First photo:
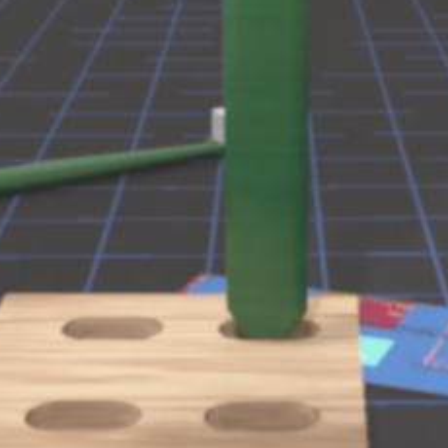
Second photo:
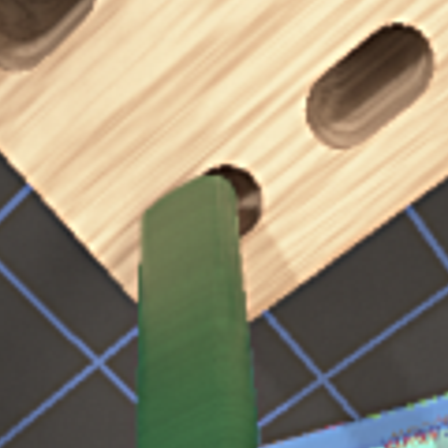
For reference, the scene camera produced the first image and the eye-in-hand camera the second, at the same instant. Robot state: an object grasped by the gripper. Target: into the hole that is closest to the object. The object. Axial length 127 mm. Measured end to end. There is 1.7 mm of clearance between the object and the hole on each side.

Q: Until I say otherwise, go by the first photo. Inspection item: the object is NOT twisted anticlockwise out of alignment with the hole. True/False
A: True
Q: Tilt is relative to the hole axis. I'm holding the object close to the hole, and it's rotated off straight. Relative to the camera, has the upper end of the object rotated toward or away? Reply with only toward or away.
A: away
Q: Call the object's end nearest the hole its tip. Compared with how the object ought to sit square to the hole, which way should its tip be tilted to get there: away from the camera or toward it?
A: Away from the camera
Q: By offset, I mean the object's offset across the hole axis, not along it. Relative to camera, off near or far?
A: Near
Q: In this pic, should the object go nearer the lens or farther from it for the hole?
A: Farther
